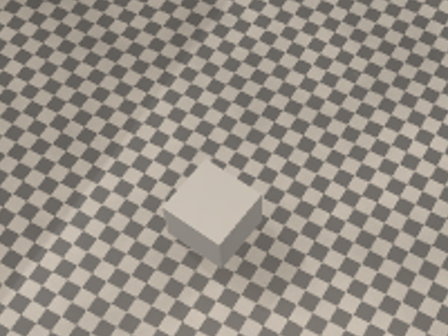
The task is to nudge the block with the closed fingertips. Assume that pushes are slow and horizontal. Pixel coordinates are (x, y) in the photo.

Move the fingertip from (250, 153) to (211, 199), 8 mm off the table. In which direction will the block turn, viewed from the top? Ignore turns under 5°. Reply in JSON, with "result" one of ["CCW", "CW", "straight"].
{"result": "CCW"}
